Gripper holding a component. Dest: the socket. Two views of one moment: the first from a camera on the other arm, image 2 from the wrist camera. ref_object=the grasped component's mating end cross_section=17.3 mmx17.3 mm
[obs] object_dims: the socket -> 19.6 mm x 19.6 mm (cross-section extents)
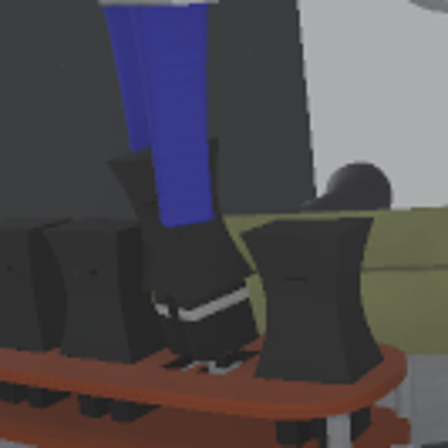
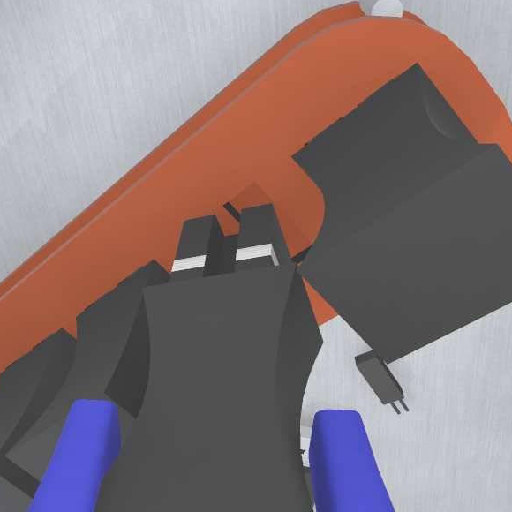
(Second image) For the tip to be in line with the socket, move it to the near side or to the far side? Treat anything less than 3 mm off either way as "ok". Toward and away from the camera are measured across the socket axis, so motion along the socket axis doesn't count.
ok

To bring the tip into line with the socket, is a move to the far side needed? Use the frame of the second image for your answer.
Yes

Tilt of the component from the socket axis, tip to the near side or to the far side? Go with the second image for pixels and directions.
Near side

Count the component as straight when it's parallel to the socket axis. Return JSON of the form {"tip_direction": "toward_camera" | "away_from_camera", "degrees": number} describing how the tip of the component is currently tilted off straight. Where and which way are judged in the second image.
{"tip_direction": "toward_camera", "degrees": 9}

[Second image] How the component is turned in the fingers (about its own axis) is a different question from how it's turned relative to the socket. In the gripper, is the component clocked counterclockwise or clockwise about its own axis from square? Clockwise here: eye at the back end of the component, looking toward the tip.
Counterclockwise

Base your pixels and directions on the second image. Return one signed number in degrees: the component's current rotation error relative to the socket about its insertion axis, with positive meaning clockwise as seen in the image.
25

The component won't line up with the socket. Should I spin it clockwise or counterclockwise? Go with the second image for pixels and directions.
Spin it 25° counterclockwise.

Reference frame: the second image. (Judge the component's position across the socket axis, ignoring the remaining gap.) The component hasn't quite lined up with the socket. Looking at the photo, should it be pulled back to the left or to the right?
It should be pulled back to the right.

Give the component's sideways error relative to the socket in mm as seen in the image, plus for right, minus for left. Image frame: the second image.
-1.6 mm

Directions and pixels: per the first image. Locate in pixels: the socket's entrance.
x=211, y=359

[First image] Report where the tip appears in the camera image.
x=214, y=346

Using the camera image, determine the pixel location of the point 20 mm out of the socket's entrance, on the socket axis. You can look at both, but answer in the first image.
x=203, y=285

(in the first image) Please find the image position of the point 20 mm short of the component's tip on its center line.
x=195, y=275

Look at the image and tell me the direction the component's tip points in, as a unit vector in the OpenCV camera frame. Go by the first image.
[0.25, 0.97, 0.06]

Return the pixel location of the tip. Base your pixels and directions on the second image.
x=241, y=243

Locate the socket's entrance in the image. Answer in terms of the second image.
x=249, y=243

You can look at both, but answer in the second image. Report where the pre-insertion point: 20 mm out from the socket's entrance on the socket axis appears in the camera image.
x=243, y=307

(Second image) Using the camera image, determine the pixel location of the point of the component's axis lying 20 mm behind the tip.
x=232, y=324

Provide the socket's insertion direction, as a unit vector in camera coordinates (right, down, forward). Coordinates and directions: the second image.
[0.13, -0.46, 0.88]

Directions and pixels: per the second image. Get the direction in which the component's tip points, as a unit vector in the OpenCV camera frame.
[0.13, -0.59, 0.80]

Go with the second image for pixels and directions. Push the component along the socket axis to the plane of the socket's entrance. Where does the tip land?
x=242, y=235

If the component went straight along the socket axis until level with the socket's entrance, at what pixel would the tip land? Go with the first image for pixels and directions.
x=216, y=357
